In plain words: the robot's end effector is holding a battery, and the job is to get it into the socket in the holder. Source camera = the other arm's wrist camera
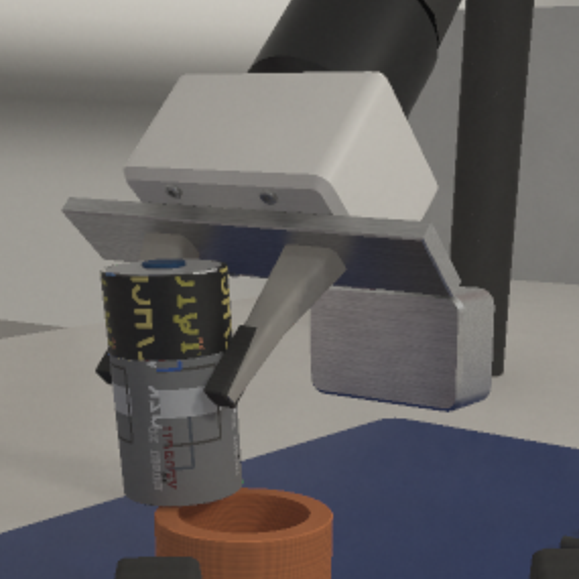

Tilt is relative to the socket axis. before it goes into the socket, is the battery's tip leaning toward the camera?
no
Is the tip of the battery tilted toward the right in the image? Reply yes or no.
yes
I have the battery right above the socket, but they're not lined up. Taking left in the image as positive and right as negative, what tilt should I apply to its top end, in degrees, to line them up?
-4°
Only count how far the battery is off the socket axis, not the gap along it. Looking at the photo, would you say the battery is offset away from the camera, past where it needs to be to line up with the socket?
Yes
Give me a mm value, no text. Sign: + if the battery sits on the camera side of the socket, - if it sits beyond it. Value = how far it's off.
-15.7
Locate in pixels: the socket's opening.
[244, 512]
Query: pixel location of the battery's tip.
[183, 487]
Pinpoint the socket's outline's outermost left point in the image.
[177, 512]
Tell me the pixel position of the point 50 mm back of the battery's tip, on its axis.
[168, 308]
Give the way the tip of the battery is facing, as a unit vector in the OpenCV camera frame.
[0.03, 0.93, 0.37]
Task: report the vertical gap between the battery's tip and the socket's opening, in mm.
2.3 mm
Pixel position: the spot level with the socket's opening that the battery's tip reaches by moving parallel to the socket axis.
[183, 495]
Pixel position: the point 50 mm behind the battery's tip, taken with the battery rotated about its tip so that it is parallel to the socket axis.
[180, 307]
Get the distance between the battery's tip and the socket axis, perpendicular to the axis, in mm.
22.8 mm
